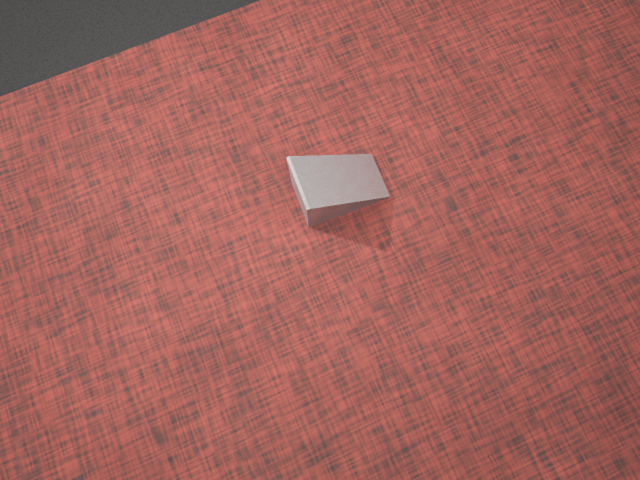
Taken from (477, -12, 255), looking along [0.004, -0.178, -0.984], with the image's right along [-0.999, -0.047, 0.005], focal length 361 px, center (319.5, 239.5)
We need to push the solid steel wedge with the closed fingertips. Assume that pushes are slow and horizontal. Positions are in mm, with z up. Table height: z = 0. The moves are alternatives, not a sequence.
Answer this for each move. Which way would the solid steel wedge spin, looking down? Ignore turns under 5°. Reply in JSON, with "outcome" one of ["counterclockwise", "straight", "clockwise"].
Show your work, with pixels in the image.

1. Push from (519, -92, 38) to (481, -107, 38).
Center of mass: (329, 187)
Path: (257, 173) to (318, 154)
Looking along the push, its line passes 17 mm left of the center of mass.
Pushing on the left turns it clockwise.
Answer: {"outcome": "clockwise"}

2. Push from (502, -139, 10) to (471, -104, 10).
Center of mass: (329, 187)
Path: (292, 126) to (332, 175)
Looking along the push, its line passes 9 mm left of the center of mass.
Pushing on the left turns it clockwise.
Answer: {"outcome": "clockwise"}

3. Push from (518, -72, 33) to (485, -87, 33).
Center of mass: (329, 187)
Path: (257, 205) to (311, 185)
The line of the push goes through the center of mass.
That leaves almost no lever to turn it.
Answer: {"outcome": "straight"}
